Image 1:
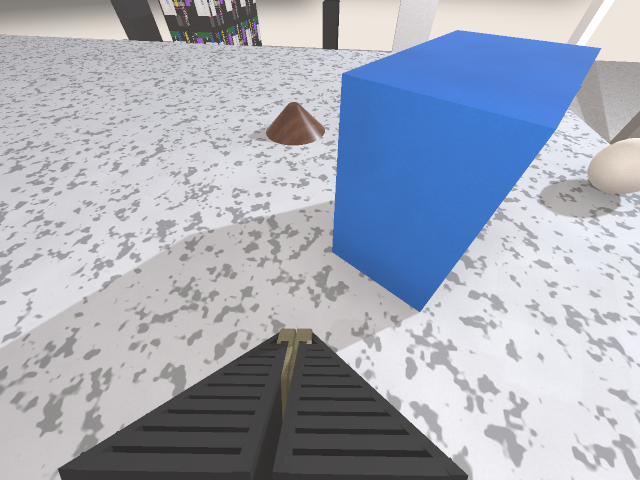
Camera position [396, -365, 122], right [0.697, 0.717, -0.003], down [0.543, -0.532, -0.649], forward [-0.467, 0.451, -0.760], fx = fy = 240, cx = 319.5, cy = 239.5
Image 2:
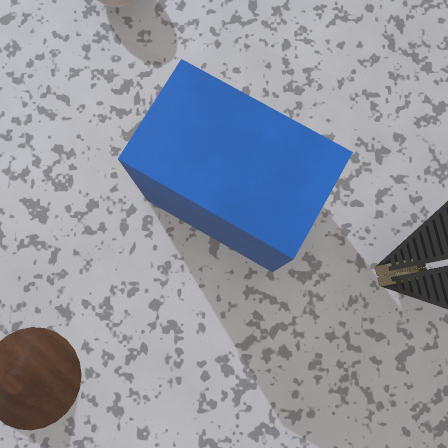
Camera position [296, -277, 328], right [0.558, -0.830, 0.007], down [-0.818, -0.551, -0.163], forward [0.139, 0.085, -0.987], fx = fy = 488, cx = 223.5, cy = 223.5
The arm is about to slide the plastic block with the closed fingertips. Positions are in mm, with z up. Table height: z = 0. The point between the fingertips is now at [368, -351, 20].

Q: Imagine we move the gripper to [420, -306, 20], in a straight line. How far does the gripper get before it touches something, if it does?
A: All the way

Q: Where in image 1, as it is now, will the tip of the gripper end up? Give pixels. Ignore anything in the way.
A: [474, 364]

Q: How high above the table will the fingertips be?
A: 20 mm

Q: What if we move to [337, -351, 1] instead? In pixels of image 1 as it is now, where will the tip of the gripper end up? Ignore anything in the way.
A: [260, 315]

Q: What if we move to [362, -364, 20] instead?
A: [263, 362]

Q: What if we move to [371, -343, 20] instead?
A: [316, 339]

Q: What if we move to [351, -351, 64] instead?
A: [247, 260]
